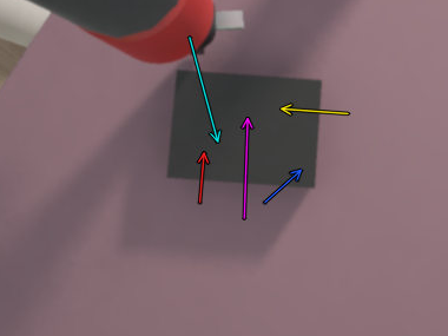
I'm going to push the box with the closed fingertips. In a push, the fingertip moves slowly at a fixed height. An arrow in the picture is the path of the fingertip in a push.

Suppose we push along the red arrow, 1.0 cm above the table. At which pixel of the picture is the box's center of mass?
(246, 128)

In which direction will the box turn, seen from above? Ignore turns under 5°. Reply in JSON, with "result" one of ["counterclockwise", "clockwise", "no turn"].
{"result": "clockwise"}
